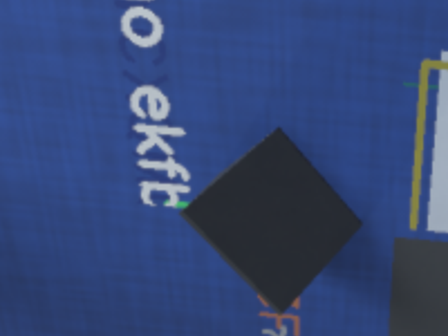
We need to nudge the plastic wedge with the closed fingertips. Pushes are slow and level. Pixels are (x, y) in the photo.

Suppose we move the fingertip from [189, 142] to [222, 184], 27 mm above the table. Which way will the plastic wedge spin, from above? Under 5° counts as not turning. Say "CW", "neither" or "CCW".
neither
